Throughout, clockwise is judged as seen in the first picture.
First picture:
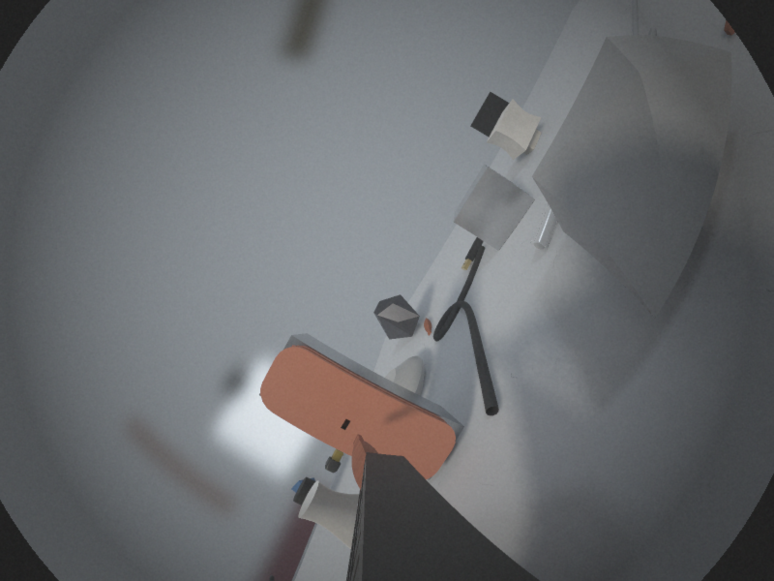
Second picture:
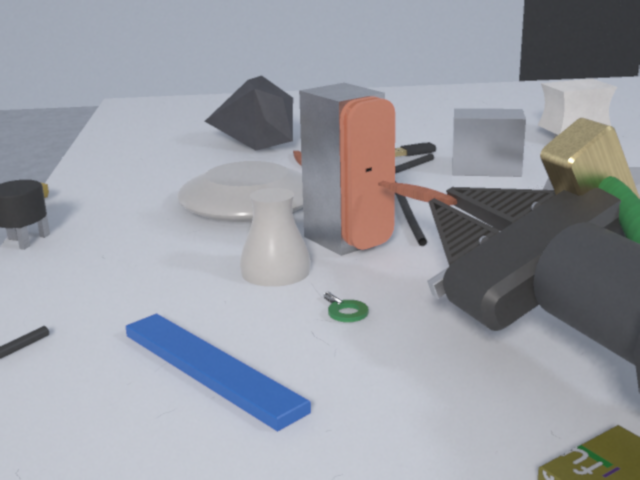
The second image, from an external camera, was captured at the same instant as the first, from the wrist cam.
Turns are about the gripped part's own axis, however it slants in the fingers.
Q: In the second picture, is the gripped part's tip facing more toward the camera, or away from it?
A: away
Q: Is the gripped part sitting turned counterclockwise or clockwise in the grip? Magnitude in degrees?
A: 20° clockwise
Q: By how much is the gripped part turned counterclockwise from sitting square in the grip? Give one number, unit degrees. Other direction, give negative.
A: -20
